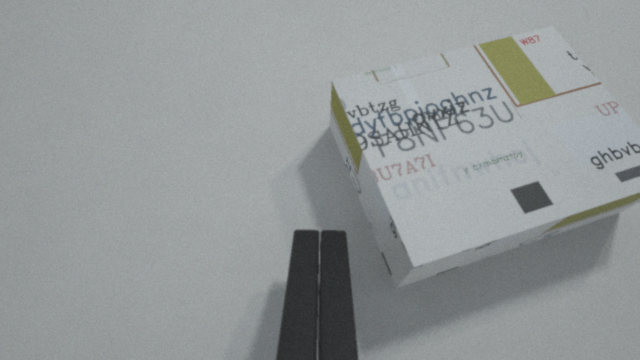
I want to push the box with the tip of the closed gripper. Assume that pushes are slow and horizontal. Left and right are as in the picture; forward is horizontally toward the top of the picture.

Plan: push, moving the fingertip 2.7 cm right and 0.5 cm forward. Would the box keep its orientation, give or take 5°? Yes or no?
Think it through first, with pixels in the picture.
The push goes from [319, 247] to [424, 230].
In the picture, it goes mostly right.
The center of mass is at [479, 148].
The push's line passes below the center of mass.
Pushing right, below the center of mass, turns it counterclockwise.
Answer: No
